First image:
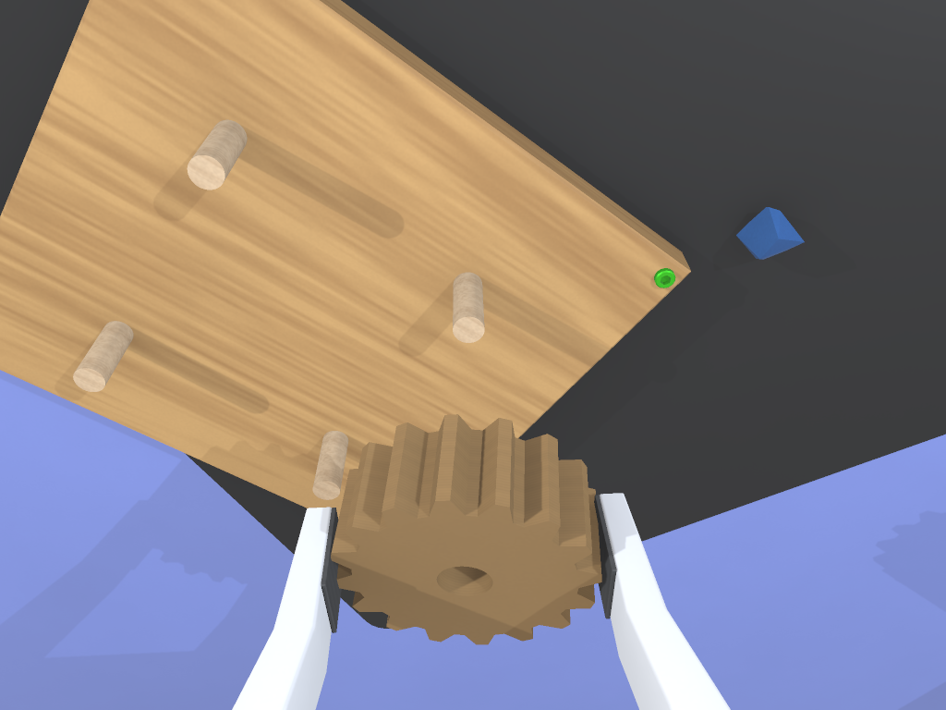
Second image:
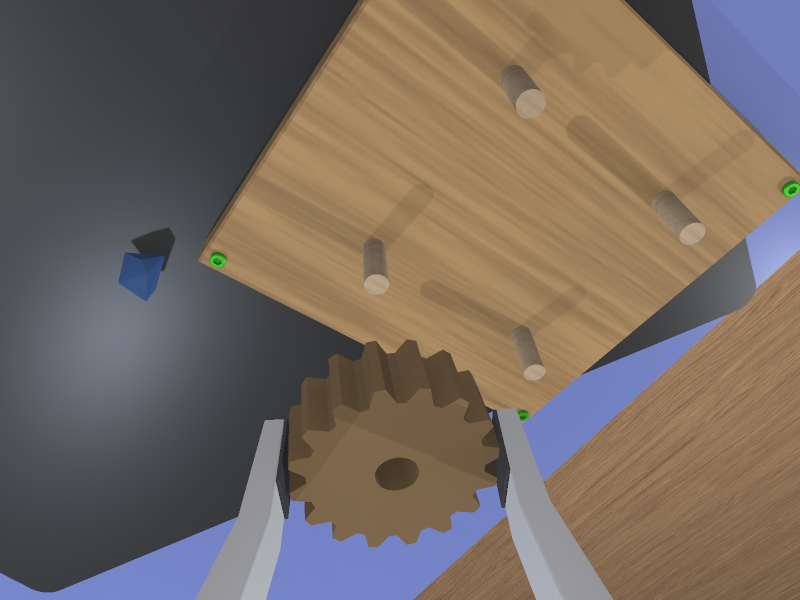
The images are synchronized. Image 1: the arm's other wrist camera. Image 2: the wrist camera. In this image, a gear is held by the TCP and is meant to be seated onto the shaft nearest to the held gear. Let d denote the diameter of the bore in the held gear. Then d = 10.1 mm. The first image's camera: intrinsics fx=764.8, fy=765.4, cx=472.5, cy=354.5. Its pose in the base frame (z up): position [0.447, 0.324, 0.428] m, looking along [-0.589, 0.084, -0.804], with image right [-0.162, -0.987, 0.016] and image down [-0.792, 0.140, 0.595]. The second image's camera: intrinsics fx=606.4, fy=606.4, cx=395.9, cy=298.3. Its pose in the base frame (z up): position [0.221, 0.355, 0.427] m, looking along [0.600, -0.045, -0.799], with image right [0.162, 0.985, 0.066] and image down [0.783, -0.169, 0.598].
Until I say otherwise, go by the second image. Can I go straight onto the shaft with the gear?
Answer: Not yet. Swing the gear's tail end 4 deg left and 7 deg away from the camera, pivoting on its leading end. Then push it straight on.
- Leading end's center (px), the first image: [470, 497]
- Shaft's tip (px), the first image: [468, 330]
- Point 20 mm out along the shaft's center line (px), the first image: [469, 377]
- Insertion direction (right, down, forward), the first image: [-0.02, -0.59, 0.80]
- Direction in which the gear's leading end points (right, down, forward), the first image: [0.06, -0.69, 0.72]
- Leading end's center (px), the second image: [386, 420]
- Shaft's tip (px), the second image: [376, 284]
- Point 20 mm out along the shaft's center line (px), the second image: [379, 323]
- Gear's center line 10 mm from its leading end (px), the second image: [392, 448]
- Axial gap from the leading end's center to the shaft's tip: 58.4 mm
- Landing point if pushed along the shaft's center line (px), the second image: [377, 285]
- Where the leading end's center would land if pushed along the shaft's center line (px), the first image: [467, 329]
